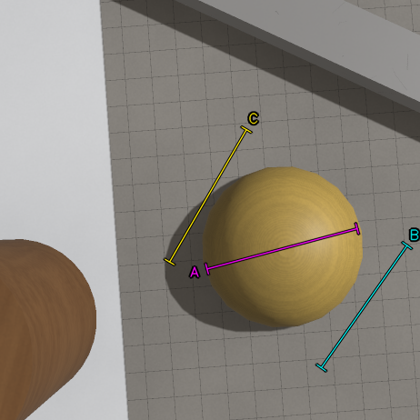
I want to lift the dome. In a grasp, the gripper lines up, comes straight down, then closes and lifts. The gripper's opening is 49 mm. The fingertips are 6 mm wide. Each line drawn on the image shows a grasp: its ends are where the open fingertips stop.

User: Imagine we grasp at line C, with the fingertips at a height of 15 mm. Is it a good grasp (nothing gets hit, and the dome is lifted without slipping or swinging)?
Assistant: No.
